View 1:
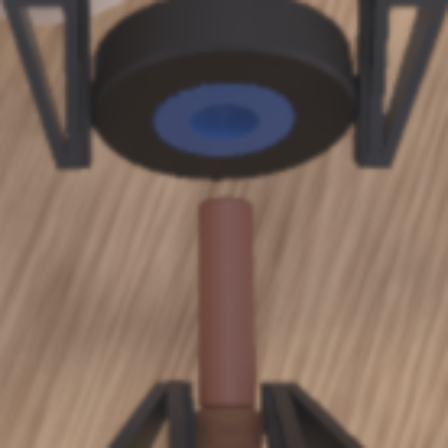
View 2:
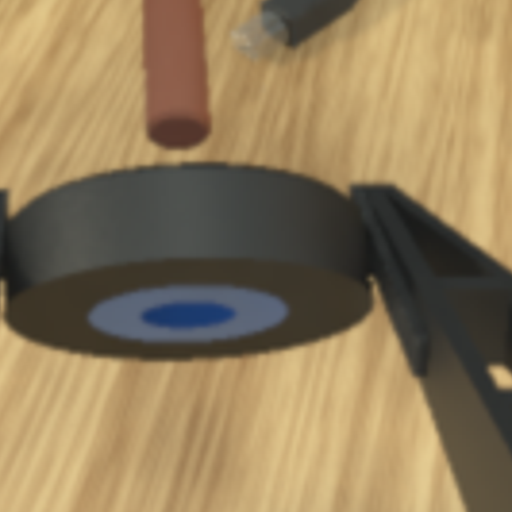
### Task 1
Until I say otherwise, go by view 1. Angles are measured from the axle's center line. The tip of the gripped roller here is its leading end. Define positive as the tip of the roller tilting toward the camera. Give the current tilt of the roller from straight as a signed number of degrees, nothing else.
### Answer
13
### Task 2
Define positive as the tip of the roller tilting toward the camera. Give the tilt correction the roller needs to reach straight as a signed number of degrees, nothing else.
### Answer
-13
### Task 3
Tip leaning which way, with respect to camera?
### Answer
Toward the camera.
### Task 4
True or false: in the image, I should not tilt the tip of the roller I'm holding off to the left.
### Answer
False
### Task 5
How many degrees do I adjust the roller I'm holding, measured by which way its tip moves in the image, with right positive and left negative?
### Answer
-2°
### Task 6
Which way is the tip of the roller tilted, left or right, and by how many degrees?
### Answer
Right, 2 degrees
